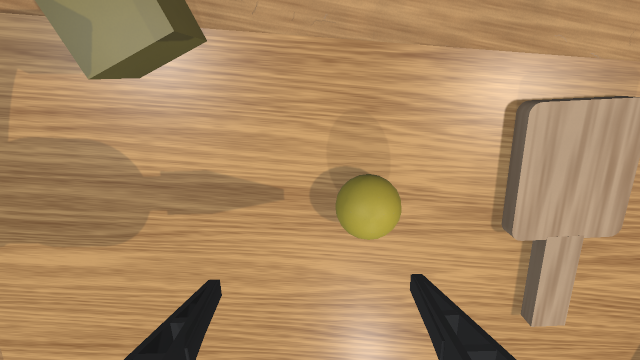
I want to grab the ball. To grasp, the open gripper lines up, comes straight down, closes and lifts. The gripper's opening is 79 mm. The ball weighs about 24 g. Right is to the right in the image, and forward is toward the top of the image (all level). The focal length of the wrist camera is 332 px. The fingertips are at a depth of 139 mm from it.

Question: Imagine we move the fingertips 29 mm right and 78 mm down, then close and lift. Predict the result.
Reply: It's held firmly, and lifts cleanly.

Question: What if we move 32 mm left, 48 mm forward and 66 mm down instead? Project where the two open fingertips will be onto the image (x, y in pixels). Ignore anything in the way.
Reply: (187, 143) and (328, 139)

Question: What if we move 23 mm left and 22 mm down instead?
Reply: (185, 259) and (349, 254)

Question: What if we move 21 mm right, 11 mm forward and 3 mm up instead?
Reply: (268, 266) and (465, 261)
